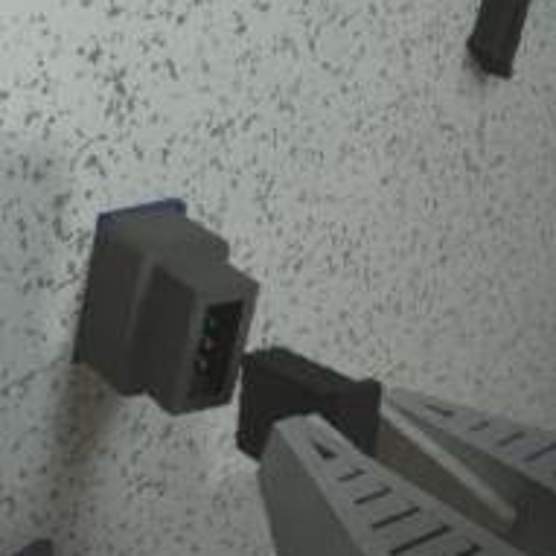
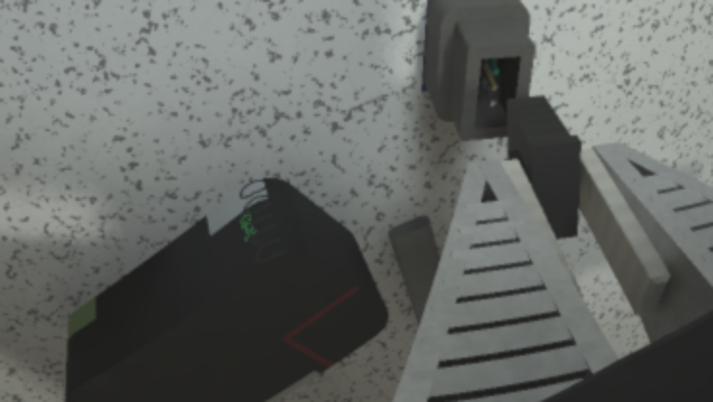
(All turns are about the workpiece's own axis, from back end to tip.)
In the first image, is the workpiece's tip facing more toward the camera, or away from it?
Away
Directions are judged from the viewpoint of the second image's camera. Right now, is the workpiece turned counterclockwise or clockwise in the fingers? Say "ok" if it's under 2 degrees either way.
Counterclockwise
